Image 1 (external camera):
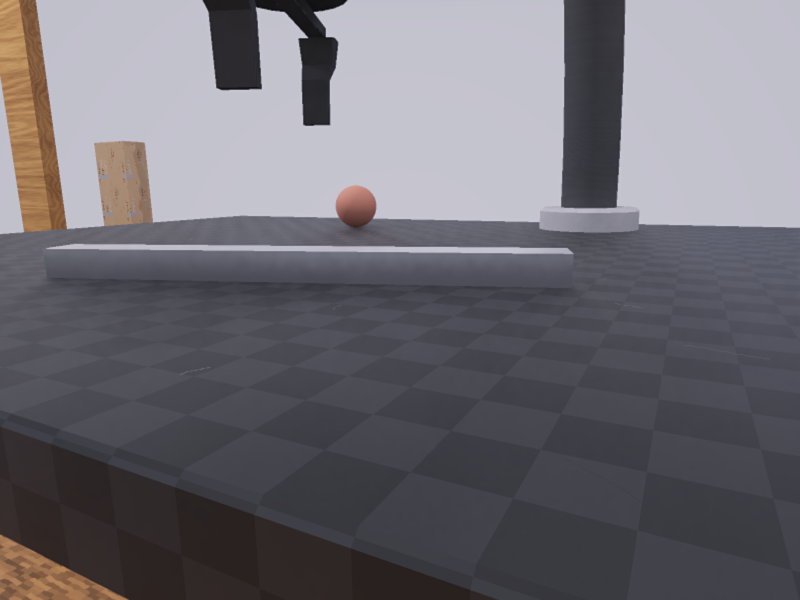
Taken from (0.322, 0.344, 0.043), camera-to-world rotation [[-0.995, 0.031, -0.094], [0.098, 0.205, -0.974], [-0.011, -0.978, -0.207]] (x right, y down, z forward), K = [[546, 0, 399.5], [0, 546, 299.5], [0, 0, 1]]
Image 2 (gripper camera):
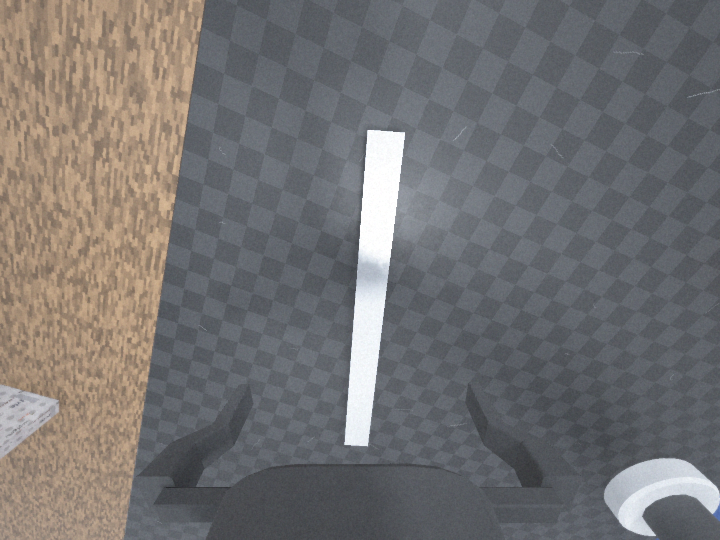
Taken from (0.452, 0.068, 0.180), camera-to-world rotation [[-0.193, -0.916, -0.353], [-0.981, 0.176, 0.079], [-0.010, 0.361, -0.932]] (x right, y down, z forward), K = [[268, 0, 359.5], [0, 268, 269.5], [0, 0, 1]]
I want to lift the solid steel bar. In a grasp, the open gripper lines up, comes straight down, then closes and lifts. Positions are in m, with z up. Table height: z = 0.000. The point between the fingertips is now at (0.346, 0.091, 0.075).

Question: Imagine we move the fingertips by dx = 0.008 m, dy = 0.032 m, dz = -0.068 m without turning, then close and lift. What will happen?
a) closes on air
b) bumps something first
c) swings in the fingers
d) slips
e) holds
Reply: e

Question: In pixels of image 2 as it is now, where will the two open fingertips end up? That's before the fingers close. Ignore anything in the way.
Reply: (241, 320) and (389, 318)

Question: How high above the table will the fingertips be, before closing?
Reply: 0.007 m
